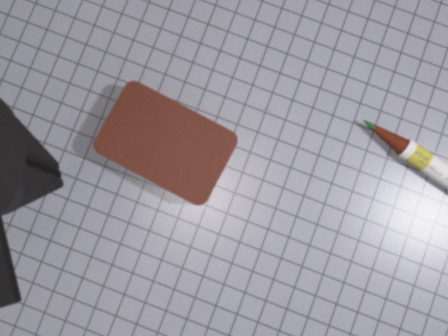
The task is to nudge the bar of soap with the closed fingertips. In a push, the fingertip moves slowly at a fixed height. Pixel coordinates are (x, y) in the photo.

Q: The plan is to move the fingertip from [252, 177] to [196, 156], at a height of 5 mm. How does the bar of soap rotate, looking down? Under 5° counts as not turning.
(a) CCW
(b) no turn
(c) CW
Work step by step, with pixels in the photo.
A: In the photo, it goes mostly left.
The center of mass is at [167, 144].
The push's line passes through the center of mass.
Pushing left, through the center of mass, slides it with almost no turn.
Answer: b
